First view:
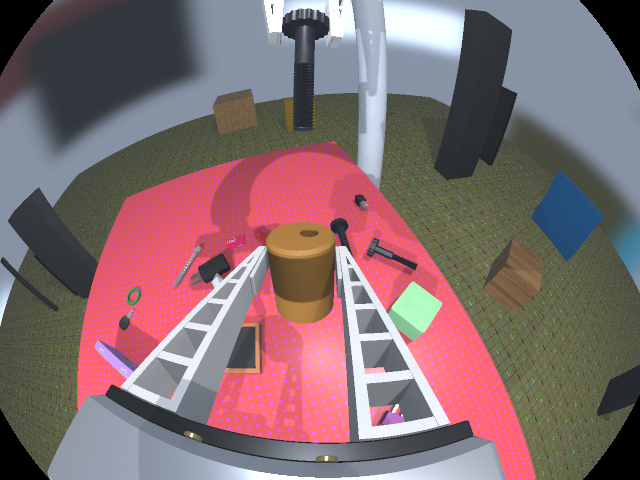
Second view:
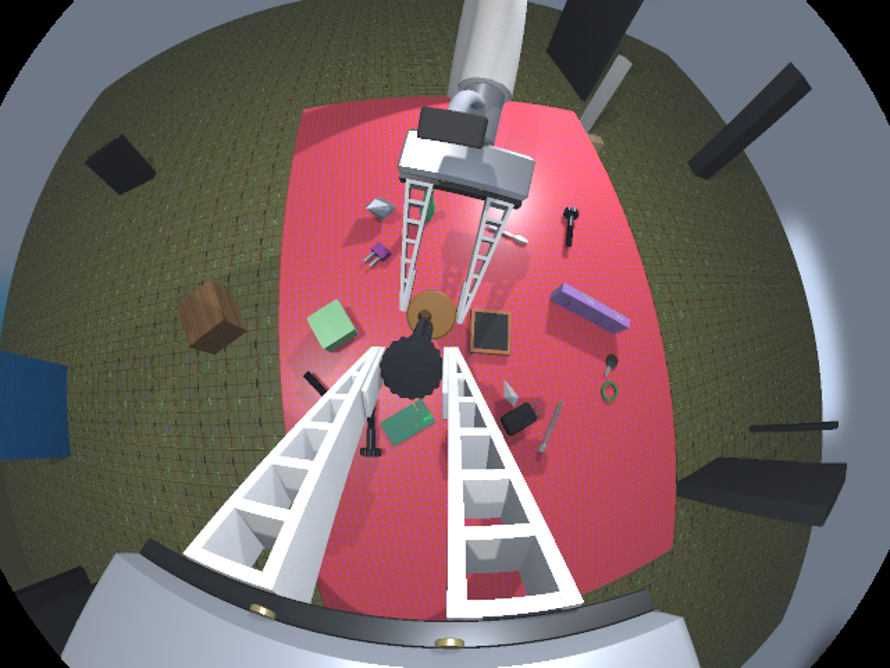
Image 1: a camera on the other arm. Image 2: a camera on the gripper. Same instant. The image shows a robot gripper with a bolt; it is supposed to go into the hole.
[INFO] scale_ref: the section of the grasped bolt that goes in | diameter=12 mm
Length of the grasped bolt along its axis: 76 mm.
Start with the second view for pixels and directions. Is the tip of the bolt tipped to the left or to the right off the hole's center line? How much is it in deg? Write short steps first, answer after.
Tip at (424, 327)
50 mm back along its center line: (416, 351)
If it were straight, that would be at (422, 339)
The difference has a component of 5.5 px to the left
At about 1.93 px/mm, that's 5.5 / 1.93 = 2.8 mm
Its rear end leans asin(2.8 / 50) = 3° that way, so its tip points to the right
Answer: right, 3 deg
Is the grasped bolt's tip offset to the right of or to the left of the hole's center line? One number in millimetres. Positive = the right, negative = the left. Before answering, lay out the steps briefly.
Tip at (424, 327), hole at (424, 316)
Gap along the axis ≈ 64.0 mm
Pushed straight in, it lands at (426, 317)
Its miss has a component of 1.8 px to the right
Scale that way ≈ 1.14 px/mm
Offset = 1.8 / 1.14 = 1.6 mm
Answer: 1.6
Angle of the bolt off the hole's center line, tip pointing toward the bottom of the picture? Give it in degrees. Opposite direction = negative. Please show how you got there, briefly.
Tip at (424, 327)
50 mm back along its center line: (416, 351)
If it were straight, that would be at (422, 339)
The difference has a component of 12.4 px toward the bottom of the picture
At about 1.9 px/mm, that's 12.4 / 1.9 = 6.5 mm
Its rear end leans asin(6.5 / 50) = 7° that way, so its tip points toward the top of the picture
Answer: -7
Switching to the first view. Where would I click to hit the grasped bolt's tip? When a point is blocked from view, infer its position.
(303, 129)
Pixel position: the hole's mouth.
(309, 232)
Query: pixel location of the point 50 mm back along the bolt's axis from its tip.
(304, 52)
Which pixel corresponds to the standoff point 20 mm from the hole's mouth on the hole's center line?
(308, 203)
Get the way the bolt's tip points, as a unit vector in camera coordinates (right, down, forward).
[-0.01, 0.94, 0.35]
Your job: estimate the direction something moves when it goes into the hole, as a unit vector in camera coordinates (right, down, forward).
[0.02, 0.88, 0.48]
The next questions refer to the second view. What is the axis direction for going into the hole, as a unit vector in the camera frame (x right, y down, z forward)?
[-0.02, -0.16, 0.99]
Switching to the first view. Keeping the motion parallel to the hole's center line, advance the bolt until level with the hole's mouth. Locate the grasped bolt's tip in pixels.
(306, 232)
